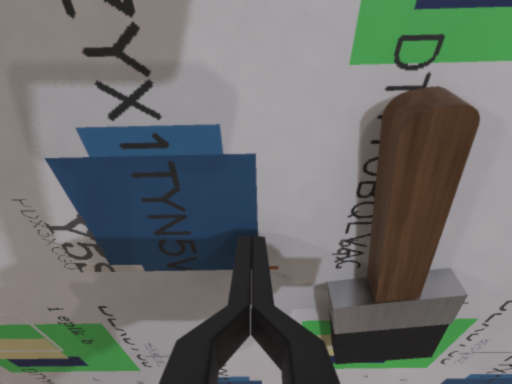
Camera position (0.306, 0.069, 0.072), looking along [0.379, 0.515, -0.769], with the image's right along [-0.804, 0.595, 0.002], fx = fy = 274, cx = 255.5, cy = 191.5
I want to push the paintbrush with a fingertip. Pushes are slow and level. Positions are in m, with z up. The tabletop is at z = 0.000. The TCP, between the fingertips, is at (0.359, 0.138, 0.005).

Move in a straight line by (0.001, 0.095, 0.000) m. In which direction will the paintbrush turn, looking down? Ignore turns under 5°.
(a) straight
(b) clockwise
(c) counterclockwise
c
